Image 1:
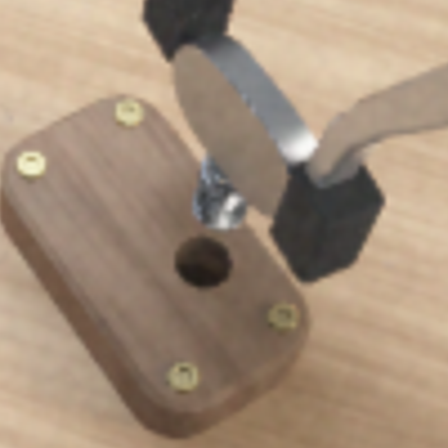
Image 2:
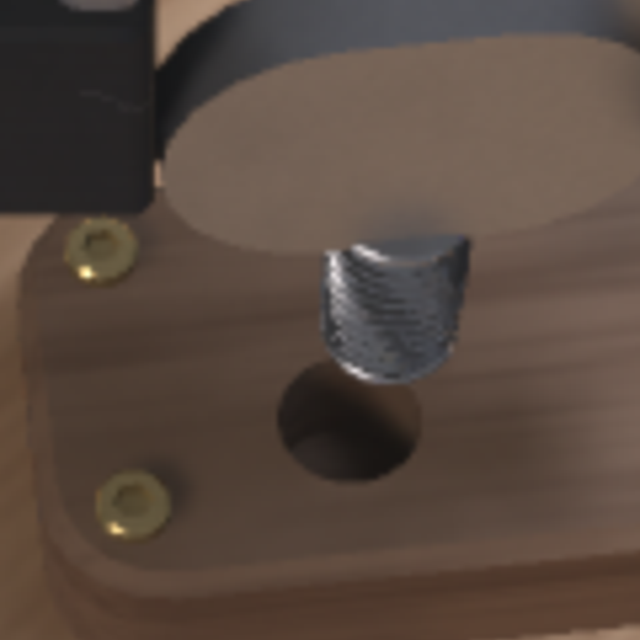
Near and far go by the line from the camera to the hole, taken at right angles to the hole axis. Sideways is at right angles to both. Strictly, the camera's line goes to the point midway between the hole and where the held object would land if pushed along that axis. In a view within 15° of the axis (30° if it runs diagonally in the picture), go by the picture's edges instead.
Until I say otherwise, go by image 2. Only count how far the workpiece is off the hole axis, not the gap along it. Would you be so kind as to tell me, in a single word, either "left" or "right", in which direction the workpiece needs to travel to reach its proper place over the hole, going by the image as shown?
left
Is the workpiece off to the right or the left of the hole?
It's off to the right.
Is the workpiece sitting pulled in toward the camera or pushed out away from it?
Pulled in toward the camera, 1 mm.
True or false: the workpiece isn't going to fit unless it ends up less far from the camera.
False
